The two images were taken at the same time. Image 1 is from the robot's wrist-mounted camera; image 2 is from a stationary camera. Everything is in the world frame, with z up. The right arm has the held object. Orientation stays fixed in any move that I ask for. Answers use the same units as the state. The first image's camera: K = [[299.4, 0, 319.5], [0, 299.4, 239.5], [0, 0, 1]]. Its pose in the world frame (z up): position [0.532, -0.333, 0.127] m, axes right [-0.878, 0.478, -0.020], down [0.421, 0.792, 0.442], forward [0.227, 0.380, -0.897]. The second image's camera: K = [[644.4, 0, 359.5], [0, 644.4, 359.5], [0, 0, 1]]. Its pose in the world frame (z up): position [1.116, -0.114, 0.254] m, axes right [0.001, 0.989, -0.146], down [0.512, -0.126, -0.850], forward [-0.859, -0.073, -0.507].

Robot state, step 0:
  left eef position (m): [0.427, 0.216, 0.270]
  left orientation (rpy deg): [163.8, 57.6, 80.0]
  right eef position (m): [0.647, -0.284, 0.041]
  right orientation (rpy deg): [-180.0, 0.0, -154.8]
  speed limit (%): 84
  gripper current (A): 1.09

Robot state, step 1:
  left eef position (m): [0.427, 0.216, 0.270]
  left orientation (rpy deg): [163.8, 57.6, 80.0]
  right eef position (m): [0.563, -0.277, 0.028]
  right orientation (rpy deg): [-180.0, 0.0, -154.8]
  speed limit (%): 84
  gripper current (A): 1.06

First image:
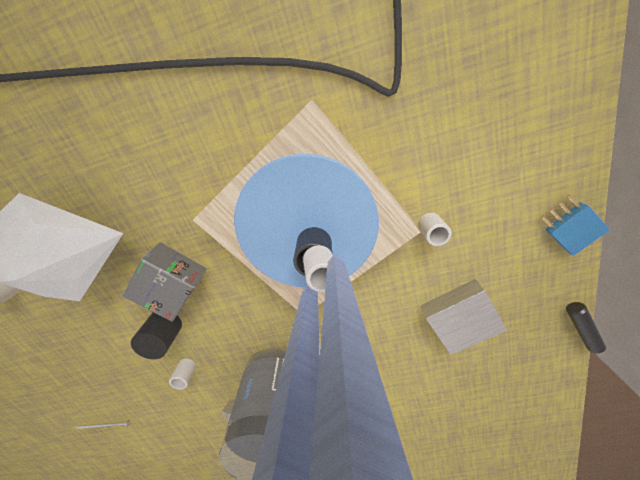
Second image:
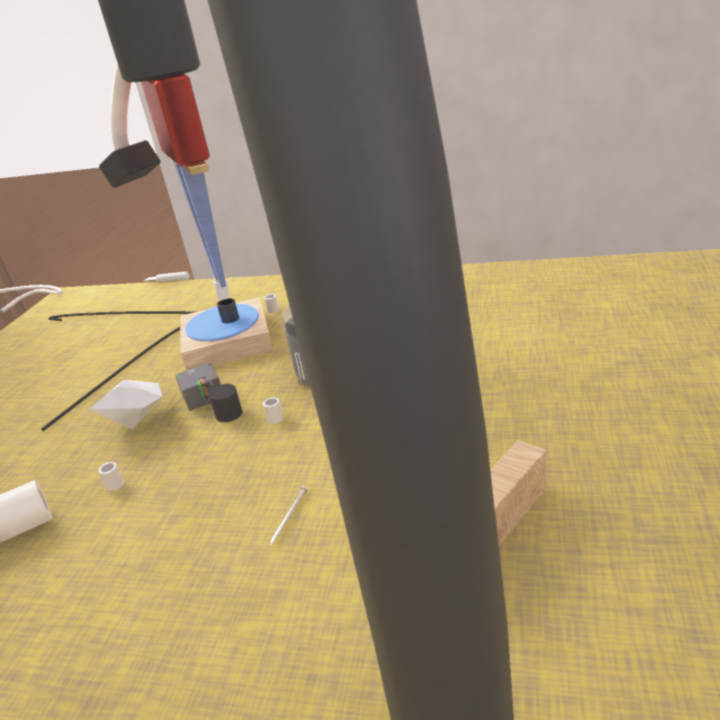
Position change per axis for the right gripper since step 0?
[-0.084, 0.007, -0.013]

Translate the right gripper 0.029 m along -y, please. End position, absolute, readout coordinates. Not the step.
[0.563, -0.306, 0.028]
